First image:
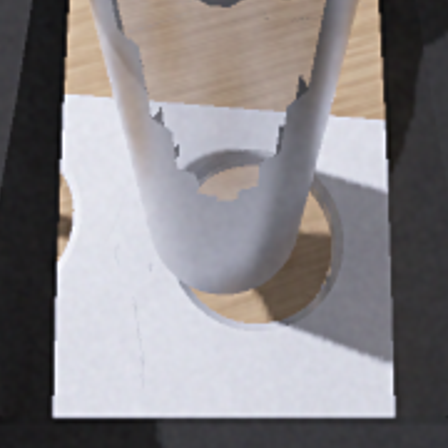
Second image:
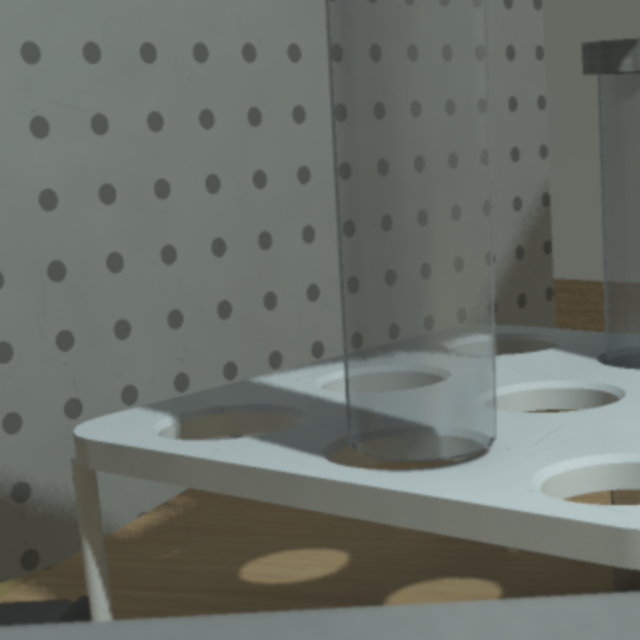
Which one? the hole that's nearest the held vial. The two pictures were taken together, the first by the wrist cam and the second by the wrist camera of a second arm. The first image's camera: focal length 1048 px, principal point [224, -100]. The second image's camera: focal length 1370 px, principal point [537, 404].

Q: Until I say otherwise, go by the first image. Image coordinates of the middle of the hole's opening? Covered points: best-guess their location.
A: [255, 236]
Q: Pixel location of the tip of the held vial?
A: [224, 216]
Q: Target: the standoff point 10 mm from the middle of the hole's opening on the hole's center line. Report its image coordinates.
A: [260, 225]
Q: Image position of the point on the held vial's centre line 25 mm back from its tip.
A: [224, 180]
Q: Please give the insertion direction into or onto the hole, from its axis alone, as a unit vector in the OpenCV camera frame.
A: [-0.05, 0.48, 0.87]
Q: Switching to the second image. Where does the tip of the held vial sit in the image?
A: [423, 441]
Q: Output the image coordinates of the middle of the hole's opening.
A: [407, 446]
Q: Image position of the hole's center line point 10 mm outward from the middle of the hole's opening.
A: [404, 397]
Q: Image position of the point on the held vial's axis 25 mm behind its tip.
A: [418, 315]
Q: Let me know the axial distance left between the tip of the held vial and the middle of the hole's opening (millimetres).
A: 2.3
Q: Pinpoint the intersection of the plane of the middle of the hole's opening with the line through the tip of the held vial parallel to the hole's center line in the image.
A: [423, 453]
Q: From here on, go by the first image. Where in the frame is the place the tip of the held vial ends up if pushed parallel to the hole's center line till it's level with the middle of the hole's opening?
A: [223, 219]
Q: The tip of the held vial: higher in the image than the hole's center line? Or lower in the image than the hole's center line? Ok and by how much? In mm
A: 3.3 mm higher
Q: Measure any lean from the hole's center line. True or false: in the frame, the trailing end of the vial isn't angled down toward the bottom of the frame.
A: True
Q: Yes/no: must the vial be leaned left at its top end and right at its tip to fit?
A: no
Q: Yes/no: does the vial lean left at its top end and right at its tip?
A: yes
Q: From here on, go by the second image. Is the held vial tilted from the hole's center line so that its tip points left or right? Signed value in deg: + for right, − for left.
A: -1.4
